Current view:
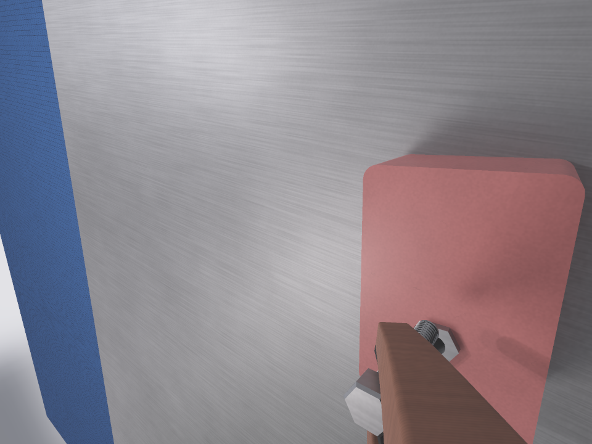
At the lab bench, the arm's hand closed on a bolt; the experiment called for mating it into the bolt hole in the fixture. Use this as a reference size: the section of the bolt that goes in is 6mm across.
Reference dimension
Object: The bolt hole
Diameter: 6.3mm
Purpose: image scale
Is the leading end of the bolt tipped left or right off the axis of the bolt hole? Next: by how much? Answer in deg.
Right, 4 degrees
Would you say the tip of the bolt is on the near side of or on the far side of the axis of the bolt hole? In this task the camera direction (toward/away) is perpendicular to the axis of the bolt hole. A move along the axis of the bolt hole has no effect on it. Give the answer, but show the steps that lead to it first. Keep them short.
Leading end at (427, 330), bolt hole at (433, 345)
Gap along the axis ≈ 10.9 mm
Pushed straight in, it lands at (438, 310)
Its miss has a component of 32.1 px to the near side
Scale that way ≈ 2.87 px/mm
Offset = 32.1 / 2.87 = 11.2 mm
So: Near side
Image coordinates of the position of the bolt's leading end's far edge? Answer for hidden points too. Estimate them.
(423, 338)
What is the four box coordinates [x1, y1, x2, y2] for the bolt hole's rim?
[423, 335, 445, 354]
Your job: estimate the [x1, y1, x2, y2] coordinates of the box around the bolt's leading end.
[416, 319, 439, 341]
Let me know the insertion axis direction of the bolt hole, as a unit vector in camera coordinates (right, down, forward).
[0.58, -0.25, 0.78]
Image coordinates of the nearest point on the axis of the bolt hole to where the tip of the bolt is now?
(423, 367)
